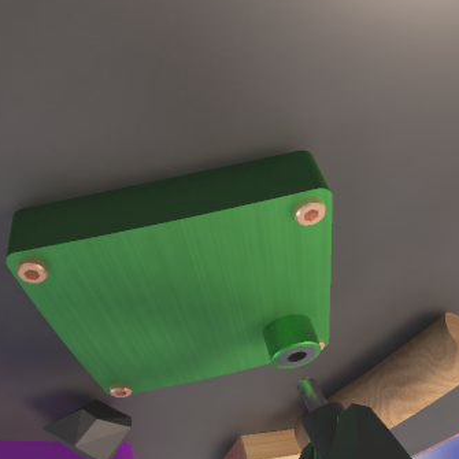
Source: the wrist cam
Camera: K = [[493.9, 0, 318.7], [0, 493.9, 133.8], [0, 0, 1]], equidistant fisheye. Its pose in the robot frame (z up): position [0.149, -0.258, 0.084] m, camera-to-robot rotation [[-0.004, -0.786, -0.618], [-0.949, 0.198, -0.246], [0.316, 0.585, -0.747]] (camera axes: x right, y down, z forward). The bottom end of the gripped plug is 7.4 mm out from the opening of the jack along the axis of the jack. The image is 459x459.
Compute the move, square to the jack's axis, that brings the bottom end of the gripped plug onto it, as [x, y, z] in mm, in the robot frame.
[1.0, -0.2, 0.0]

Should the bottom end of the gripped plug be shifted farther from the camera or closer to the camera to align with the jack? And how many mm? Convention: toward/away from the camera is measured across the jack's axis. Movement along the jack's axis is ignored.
1.0 mm closer

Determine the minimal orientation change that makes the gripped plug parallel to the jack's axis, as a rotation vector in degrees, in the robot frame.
[-7, -1, 0]

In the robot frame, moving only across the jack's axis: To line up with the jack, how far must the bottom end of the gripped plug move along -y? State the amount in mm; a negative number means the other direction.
0.2
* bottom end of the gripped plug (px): [304, 380]
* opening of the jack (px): [296, 356]
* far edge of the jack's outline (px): [298, 360]
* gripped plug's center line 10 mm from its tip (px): [320, 410]
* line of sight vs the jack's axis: 64 degrees
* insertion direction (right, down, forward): [-0.32, -0.59, 0.75]
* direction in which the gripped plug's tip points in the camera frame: [-0.43, -0.54, 0.73]
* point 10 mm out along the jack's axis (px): [307, 387]
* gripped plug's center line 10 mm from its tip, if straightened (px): [315, 412]
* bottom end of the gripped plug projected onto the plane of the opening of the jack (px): [296, 358]
